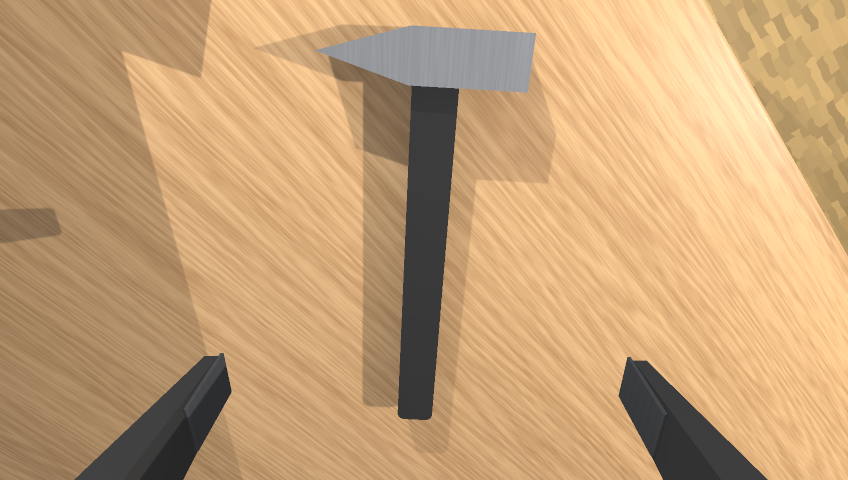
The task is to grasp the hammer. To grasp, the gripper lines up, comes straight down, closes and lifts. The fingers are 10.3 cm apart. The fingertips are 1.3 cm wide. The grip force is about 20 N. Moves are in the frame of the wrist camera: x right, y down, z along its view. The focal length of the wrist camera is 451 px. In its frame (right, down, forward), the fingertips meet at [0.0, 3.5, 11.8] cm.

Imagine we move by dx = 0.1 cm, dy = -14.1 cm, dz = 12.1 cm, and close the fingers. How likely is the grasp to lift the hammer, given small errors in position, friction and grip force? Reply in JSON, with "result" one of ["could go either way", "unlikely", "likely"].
{"result": "unlikely"}

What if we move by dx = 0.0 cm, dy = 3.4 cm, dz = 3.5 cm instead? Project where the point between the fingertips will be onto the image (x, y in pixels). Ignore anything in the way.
[424, 443]

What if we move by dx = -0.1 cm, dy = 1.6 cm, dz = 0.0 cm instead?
[422, 434]

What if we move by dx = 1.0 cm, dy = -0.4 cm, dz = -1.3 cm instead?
[469, 373]

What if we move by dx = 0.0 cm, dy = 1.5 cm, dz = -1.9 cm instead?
[425, 469]

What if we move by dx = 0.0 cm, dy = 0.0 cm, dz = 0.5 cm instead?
[424, 368]

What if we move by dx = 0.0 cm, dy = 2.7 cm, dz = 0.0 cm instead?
[424, 478]

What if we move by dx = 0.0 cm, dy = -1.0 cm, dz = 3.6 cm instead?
[424, 313]
